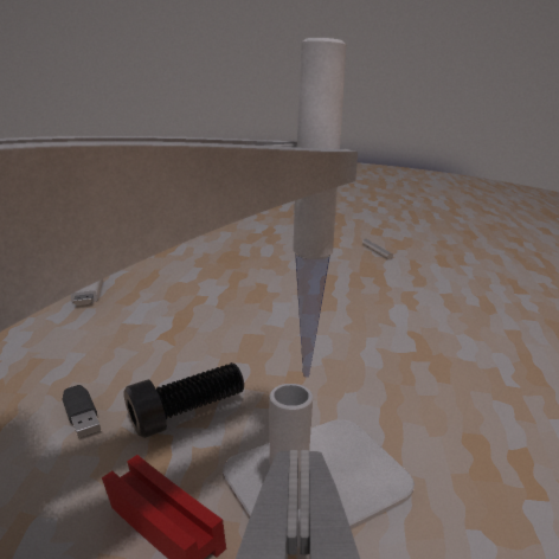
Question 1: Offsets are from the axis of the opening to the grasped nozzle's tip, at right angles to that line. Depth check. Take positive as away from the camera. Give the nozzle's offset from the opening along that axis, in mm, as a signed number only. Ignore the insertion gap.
+8.8

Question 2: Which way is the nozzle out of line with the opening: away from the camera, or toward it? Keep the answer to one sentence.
It is out of line away from the camera.

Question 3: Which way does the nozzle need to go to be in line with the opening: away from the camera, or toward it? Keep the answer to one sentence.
It needs to go toward the camera.

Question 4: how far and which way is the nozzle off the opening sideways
4.5 mm right
